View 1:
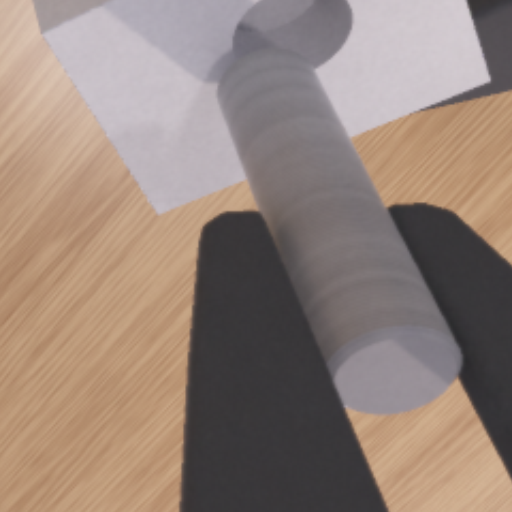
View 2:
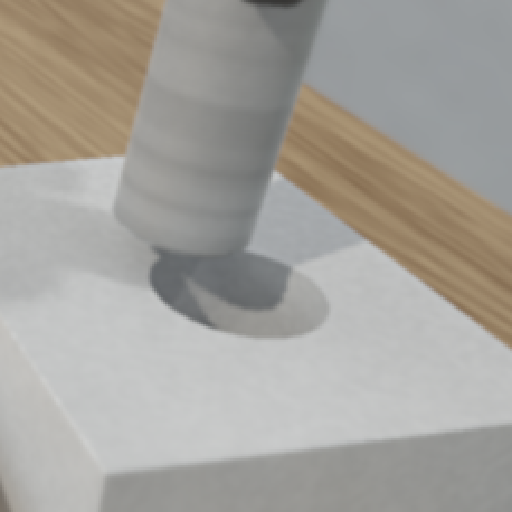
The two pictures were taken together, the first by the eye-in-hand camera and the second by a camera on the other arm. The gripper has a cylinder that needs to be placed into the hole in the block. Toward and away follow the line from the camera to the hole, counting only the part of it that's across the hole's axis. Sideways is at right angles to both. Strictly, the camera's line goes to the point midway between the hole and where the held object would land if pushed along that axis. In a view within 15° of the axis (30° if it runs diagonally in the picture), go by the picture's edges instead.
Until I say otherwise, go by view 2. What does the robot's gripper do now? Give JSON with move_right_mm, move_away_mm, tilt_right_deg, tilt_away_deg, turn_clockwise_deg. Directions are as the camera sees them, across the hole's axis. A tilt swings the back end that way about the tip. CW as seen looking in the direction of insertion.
{"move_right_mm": 4.7, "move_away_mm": -2.3, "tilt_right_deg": -4, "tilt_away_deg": -4, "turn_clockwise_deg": 0}
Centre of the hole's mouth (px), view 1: [292, 33]
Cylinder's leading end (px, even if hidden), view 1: [264, 84]
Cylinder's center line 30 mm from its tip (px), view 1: [361, 302]
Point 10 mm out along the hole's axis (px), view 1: [327, 96]
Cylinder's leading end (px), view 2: [178, 228]
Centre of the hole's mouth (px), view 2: [236, 289]
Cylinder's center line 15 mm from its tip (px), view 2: [232, 42]
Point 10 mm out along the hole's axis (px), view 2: [264, 170]
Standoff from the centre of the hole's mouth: 2.8 mm
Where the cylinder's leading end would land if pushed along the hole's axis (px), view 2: [172, 260]
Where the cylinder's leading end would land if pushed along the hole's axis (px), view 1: [256, 67]
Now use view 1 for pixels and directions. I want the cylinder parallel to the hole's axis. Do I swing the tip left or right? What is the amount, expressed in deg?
Left, 1 degree
